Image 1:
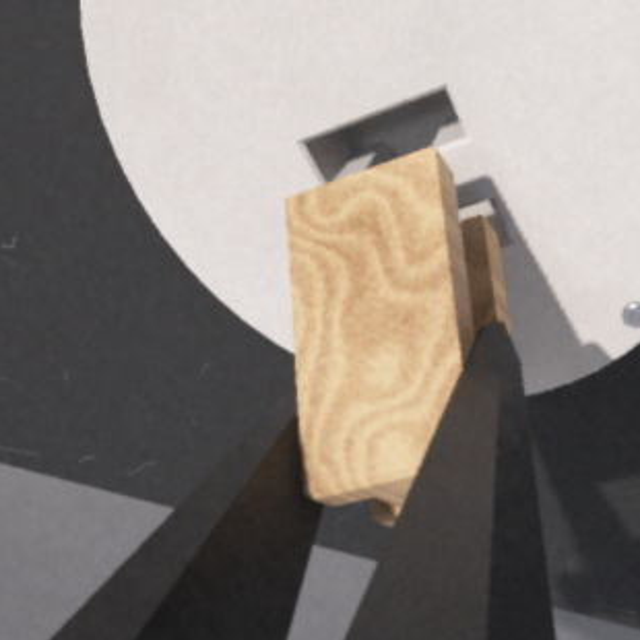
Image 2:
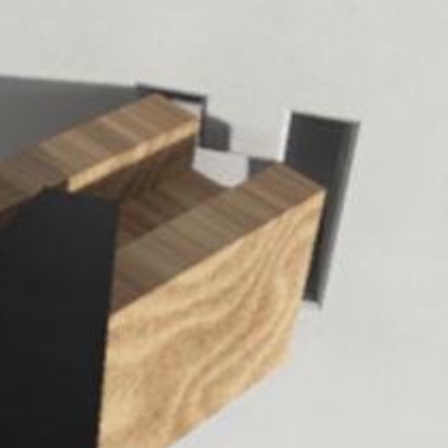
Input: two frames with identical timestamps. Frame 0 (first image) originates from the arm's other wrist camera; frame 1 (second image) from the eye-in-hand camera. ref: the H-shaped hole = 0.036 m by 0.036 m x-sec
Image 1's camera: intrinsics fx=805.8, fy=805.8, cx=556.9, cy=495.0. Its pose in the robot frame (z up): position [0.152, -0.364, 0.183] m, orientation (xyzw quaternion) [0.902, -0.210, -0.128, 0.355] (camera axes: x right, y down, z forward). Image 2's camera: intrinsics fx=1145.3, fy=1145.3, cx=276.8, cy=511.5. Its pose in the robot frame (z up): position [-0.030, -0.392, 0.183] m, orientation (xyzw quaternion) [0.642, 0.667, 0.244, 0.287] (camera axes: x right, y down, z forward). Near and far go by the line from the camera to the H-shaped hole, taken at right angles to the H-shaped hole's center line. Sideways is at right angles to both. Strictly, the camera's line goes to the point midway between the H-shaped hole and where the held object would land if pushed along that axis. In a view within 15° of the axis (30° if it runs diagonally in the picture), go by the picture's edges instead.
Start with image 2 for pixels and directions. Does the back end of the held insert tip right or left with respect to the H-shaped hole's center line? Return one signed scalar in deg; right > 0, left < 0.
-33

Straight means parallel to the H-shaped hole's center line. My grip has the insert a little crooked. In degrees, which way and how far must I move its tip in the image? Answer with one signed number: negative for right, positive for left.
33°

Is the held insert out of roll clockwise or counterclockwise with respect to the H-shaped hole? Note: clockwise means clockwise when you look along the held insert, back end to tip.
Clockwise

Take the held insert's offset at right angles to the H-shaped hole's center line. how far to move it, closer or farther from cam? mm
farther, 1 mm

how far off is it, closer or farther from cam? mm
closer, 1 mm
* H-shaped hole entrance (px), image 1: (409, 194)
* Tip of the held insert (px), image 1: (397, 213)
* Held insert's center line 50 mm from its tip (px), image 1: (419, 421)
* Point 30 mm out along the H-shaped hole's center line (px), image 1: (378, 256)
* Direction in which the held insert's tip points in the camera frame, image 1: [-0.14, -0.96, 0.26]
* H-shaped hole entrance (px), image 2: (233, 204)
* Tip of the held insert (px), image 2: (228, 229)
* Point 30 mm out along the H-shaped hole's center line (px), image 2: (214, 300)
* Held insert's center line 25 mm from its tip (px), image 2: (127, 288)
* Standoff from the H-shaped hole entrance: 10 mm
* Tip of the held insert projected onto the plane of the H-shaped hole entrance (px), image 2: (234, 201)
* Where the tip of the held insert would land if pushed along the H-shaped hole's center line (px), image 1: (406, 194)
